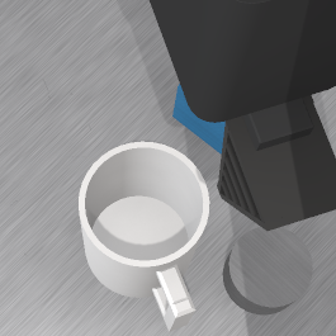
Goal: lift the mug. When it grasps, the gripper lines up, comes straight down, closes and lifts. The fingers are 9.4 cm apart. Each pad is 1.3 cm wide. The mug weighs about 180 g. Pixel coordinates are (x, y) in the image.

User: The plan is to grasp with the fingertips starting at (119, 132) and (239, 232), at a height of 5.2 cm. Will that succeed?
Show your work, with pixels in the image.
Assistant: Way in: clear.
The fingers overlap it by 3.1 cm from their tips.
They meet a corner or a slope.
That's too steep for friction to hold.
Answer: No.
